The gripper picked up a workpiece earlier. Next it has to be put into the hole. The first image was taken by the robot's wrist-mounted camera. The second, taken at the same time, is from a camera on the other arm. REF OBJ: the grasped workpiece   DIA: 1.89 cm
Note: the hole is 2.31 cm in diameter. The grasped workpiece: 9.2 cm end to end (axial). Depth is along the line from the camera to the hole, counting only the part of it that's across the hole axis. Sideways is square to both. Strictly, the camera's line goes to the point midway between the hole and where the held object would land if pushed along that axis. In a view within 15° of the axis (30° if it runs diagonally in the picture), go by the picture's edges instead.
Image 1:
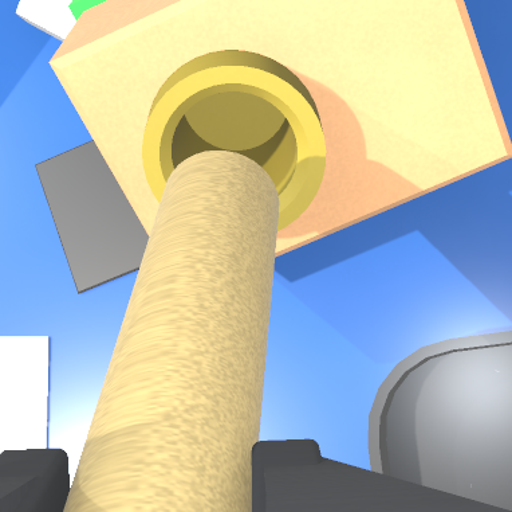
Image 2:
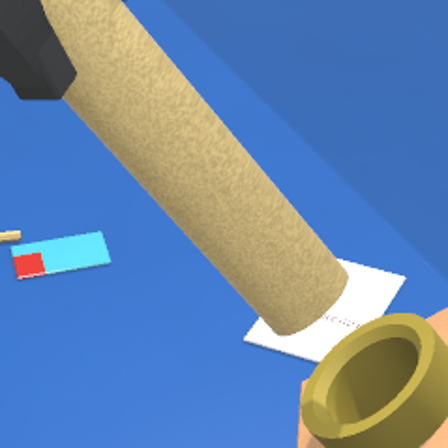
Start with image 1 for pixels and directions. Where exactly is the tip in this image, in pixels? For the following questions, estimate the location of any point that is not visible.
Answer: [221, 204]
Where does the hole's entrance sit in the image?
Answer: [234, 157]
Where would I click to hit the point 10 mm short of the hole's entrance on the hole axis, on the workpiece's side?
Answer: [234, 177]
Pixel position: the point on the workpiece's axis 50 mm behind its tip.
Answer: [183, 397]
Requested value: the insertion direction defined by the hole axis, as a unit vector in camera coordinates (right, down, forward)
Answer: [-0.08, -0.50, 0.86]
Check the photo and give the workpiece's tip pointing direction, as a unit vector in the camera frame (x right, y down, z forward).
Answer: [0.00, -0.57, 0.82]
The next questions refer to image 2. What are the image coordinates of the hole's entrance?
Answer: [365, 373]
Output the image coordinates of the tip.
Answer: [310, 301]
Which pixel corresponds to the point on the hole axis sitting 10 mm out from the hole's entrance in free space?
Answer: [338, 343]
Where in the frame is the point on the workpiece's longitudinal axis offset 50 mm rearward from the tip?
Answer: [141, 106]
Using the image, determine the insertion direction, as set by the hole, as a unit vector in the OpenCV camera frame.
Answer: [0.58, 0.59, 0.56]
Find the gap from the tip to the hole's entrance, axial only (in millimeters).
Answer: 20.5 mm
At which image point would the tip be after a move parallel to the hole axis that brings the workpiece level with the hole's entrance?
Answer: [367, 366]
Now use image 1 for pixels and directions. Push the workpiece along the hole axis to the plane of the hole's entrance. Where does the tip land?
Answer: [223, 160]
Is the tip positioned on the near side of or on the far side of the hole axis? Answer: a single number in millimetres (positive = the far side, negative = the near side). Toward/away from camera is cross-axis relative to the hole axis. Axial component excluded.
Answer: 0.7
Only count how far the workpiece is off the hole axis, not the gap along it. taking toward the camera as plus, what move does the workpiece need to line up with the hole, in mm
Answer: +0.7 mm
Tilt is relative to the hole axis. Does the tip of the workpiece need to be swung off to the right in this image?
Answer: No.
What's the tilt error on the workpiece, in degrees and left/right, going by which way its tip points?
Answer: 4° right
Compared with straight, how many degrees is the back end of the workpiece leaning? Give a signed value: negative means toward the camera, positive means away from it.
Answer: +5°
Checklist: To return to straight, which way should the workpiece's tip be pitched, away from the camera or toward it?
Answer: The tip should be pitched 5° away from the camera.
